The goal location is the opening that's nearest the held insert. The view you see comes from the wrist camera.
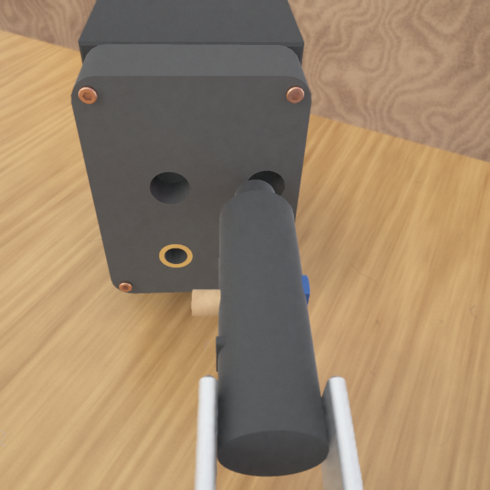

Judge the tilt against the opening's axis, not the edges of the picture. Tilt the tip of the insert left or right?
Left
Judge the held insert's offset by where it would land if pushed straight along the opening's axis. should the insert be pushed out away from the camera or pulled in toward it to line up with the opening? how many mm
pushed out away from the camera, 2.0 mm
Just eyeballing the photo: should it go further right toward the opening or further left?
It should go further right.
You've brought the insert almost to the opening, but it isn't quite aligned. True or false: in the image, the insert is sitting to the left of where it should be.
True
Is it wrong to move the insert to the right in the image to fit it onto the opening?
No
